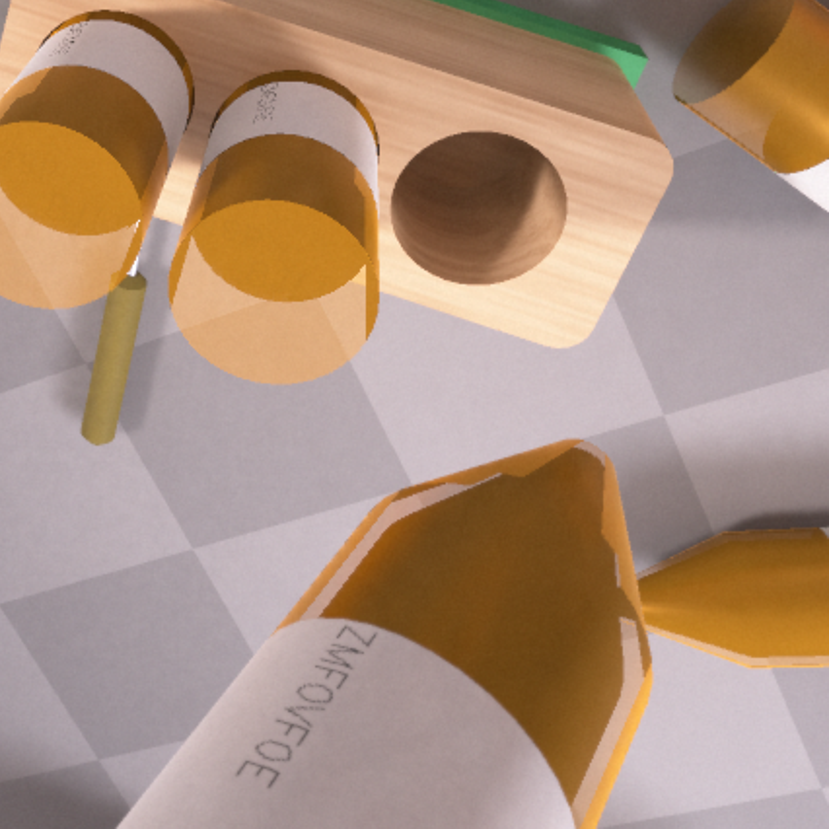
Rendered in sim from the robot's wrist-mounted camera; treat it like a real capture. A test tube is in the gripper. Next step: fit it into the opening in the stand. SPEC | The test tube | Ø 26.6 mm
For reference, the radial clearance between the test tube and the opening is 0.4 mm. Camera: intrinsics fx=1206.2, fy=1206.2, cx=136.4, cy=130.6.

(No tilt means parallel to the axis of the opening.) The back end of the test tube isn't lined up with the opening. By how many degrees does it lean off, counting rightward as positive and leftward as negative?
-26°

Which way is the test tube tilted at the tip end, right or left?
Right

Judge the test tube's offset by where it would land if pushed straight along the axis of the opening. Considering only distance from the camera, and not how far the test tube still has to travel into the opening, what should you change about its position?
Move it farther from the camera
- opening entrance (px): (477, 210)
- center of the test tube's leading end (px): (582, 467)
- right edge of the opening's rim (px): (566, 193)
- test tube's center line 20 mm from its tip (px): (508, 589)
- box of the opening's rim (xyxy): [390, 131, 567, 285]
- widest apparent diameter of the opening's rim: 177 px
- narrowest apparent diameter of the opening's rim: 153 px
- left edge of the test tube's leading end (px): (550, 463)
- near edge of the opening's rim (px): (460, 133)
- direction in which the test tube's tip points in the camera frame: [0.60, -0.34, 0.73]
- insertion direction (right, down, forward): [0.17, -0.38, 0.91]
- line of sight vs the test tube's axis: 39°
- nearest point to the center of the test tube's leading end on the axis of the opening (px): (536, 521)
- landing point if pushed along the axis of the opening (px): (505, 169)
